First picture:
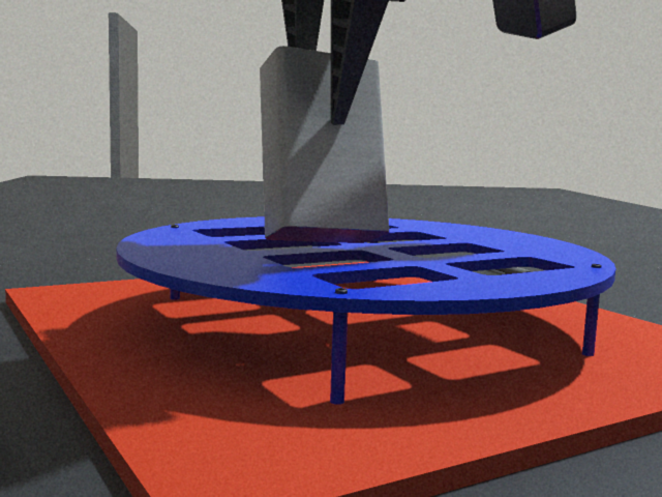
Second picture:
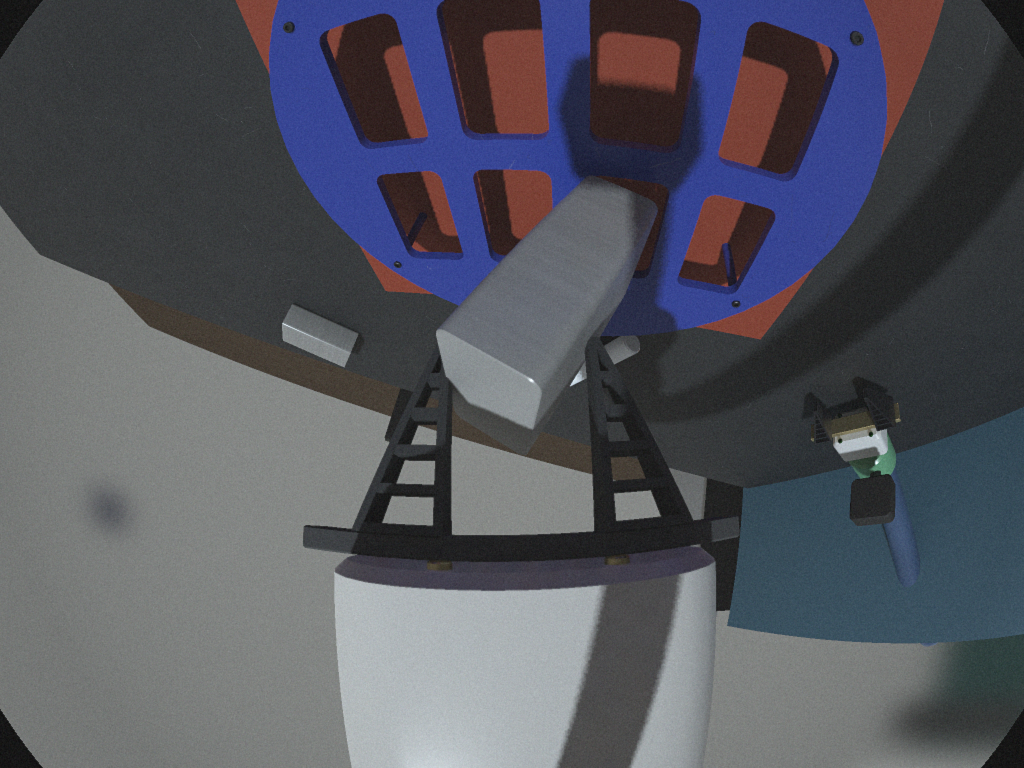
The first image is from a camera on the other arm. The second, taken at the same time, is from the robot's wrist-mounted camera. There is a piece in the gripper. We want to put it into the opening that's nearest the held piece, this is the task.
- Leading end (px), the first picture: (327, 235)
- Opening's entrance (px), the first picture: (328, 258)
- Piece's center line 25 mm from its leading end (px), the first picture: (324, 179)
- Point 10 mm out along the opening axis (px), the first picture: (329, 234)
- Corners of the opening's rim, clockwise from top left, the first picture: (258, 256), (360, 249), (398, 260), (291, 268)
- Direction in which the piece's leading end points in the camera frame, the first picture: [0.05, 0.98, -0.19]
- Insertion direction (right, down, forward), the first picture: [-0.03, 0.99, 0.16]
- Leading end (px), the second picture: (607, 241)
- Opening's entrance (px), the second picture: (622, 232)
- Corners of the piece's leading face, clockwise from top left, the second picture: (585, 172), (660, 203), (622, 299), (565, 271)
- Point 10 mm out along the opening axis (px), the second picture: (621, 250)
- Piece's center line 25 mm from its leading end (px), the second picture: (578, 280)
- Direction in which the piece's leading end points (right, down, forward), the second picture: [0.53, -0.74, 0.41]
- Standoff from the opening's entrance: 8.6 mm
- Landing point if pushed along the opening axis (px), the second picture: (608, 226)
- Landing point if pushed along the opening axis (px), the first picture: (326, 255)
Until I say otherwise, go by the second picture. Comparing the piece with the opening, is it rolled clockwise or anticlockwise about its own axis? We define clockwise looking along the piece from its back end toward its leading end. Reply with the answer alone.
Clockwise
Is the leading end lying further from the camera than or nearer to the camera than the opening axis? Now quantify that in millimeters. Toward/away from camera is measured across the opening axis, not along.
2.7 mm nearer
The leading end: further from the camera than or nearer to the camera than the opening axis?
Nearer
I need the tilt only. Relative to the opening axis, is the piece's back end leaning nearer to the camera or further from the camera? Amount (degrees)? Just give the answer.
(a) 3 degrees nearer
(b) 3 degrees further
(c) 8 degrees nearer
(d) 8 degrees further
c
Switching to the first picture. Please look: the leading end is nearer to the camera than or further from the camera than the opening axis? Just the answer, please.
Further
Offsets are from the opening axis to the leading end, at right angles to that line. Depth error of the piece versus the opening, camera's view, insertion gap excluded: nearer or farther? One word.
farther
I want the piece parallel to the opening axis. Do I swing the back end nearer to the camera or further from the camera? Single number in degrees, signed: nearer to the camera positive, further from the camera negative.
20
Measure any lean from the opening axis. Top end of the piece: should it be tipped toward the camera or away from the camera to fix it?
toward
